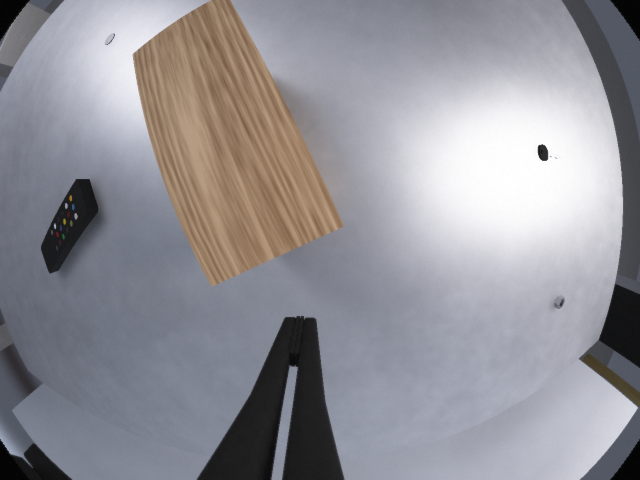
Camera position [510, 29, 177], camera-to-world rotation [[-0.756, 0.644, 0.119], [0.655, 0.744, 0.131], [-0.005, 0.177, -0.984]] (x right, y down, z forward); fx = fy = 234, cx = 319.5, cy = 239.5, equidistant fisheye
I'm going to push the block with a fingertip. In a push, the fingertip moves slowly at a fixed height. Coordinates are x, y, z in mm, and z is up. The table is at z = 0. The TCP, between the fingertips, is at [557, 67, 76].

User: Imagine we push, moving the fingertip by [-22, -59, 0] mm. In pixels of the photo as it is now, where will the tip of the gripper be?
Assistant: [248, 200]

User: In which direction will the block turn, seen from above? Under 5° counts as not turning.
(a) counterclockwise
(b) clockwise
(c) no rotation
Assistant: c

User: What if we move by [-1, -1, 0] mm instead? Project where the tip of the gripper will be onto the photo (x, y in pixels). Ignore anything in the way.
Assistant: [300, 318]

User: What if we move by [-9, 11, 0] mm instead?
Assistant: [327, 326]

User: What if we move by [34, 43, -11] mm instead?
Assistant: [309, 384]

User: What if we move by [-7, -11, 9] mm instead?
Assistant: [293, 308]

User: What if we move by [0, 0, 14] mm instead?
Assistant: [298, 337]

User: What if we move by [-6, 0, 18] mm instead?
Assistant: [307, 335]

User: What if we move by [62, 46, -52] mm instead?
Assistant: [288, 367]

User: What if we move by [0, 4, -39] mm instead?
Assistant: [309, 296]
